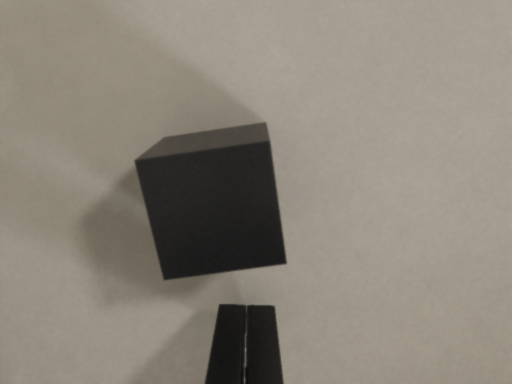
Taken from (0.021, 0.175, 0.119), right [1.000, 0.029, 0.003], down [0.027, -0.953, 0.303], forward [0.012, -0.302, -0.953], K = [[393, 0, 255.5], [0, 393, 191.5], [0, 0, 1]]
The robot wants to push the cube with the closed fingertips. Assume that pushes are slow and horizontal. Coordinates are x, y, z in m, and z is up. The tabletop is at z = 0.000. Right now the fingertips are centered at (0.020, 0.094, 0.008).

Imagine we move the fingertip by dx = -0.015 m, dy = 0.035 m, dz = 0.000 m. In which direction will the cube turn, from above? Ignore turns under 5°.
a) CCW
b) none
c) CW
c
